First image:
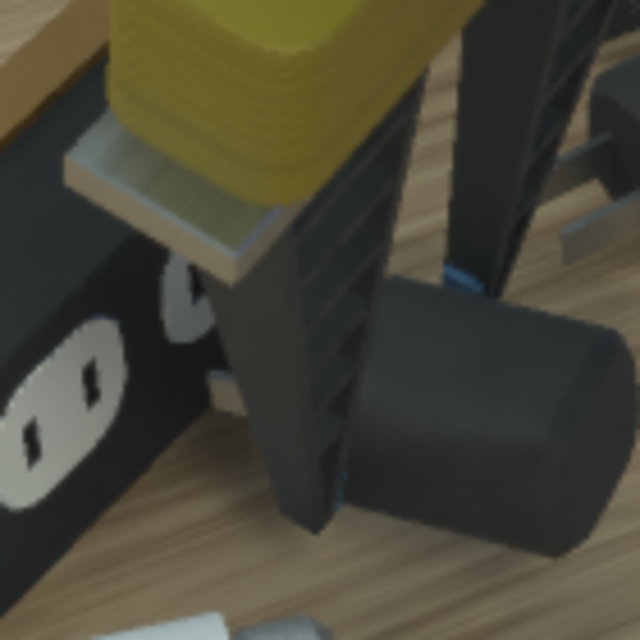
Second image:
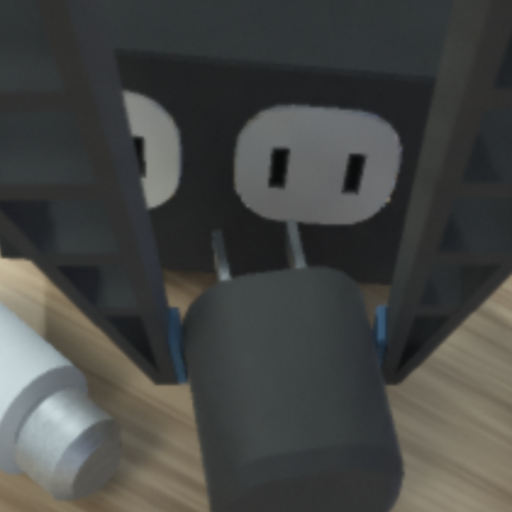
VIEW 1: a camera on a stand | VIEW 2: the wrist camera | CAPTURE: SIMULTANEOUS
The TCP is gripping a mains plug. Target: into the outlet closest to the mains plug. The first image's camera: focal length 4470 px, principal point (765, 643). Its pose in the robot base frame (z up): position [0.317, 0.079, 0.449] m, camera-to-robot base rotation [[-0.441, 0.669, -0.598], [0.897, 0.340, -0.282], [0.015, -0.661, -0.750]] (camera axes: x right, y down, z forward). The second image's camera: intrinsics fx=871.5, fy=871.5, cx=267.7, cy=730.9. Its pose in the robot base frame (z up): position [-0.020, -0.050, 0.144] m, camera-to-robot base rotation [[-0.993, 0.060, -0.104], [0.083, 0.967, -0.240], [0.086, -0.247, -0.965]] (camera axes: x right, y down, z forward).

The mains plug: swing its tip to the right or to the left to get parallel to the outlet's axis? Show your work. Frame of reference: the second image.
Tip at (254, 238)
50 mm back along its center line: (304, 488)
If it were straight, that would be at (251, 500)
The difference has a component of 52.8 px to the right
At about 6.38 px/mm, that's 52.8 / 6.38 = 8.3 mm
Its tail end leans asin(8.3 / 50) = 10° that way, so its tip points to the left
So: Right
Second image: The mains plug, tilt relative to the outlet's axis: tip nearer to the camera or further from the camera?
Further
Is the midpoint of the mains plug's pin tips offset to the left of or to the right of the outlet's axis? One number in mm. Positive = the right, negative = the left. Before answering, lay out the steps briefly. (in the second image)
Tip at (254, 238), outlet at (316, 171)
Gap along the axis ≈ 7.7 mm
Pushed straight in, it lands at (254, 202)
Its miss has a component of 62.1 px to the left
Scale that way ≈ 5.85 px/mm
Offset = 62.1 / 5.85 = 10.6 mm
So: -10.6
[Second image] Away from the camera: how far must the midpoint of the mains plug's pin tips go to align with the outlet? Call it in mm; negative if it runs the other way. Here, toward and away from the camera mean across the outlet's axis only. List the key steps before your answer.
The second image: tip at (254, 238), outlet at (316, 171)
The first image: tip at (231, 354), outlet at (224, 251)
Let g be the gap along the axis, d the offset away from the second image's camera, and s the offset to the right in the second image
s ≈ -10.6 mm
In the second image it looks 9.3 mm out along the axis: 0.68 g + 0.73 d + 0.03 s = 9.3
In the first image it looks 6.5 mm out along the axis: 0.88 g + 0.39 d + 0.25 s = 6.5
Solving: g = 7.8 mm, d = 5.9 mm
So: -5.9
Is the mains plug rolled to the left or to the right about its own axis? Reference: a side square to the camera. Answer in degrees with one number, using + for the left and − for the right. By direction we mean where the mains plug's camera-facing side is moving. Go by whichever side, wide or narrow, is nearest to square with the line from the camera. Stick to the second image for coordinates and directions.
-8
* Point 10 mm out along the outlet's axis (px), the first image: (284, 279)
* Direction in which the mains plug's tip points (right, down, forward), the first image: [-0.93, -0.25, 0.29]
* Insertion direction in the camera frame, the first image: [-0.86, -0.40, 0.33]
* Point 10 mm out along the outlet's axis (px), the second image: (317, 220)
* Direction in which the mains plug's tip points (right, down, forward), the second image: [-0.16, -0.94, 0.30]
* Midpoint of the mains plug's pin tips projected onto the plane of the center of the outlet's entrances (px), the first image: (185, 332)
